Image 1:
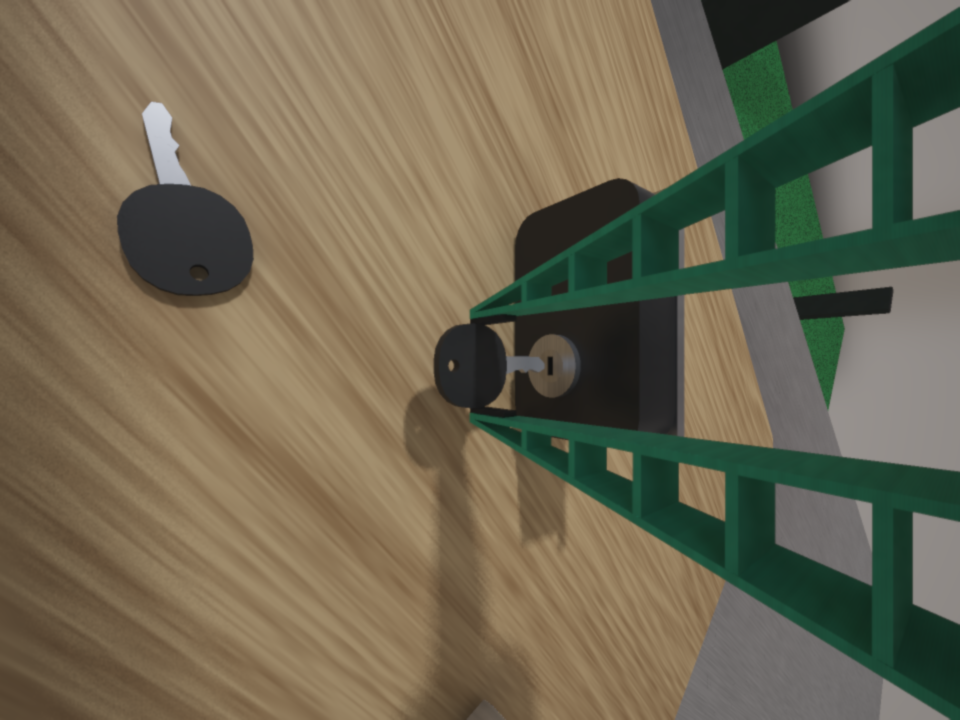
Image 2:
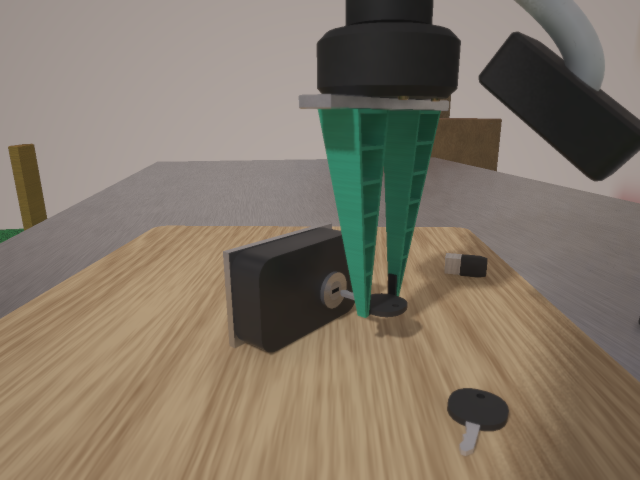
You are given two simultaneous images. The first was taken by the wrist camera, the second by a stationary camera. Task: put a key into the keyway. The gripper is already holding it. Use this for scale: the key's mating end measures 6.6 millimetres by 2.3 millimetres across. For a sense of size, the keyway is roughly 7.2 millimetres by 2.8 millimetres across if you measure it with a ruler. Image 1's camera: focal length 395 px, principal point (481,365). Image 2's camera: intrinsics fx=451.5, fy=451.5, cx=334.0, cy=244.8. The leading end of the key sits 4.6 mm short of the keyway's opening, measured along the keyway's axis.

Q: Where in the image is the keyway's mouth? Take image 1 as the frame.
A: (550,366)
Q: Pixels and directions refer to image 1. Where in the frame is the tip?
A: (541,366)
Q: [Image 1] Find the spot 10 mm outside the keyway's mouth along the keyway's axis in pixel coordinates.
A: (531,366)
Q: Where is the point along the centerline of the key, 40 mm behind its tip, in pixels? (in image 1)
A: (452,365)
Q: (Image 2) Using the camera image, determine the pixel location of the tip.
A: (341,291)
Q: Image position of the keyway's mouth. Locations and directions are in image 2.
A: (335,290)
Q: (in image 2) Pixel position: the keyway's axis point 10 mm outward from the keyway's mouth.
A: (347,294)
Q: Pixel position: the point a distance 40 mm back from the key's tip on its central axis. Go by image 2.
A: (394,307)
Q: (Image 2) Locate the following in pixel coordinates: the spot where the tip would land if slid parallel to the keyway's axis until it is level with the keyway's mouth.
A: (335,290)
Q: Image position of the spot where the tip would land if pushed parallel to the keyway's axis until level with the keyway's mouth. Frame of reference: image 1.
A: (550,366)
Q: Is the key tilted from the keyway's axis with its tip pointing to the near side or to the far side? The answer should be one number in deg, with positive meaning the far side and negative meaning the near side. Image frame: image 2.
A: 0
